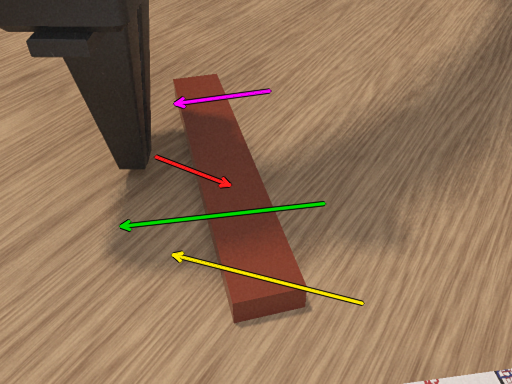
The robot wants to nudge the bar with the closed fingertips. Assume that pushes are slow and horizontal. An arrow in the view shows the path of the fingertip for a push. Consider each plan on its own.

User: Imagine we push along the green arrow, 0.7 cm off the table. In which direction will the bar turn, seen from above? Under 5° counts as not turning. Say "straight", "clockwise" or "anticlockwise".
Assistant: clockwise

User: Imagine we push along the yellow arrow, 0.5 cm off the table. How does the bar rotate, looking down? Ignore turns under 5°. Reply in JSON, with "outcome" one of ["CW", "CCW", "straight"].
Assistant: {"outcome": "CW"}
